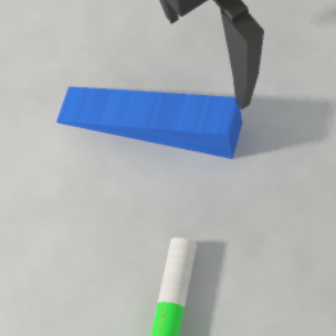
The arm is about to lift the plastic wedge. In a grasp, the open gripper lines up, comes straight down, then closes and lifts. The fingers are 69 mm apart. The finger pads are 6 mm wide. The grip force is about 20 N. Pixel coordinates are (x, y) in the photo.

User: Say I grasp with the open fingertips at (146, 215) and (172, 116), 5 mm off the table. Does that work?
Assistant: No.
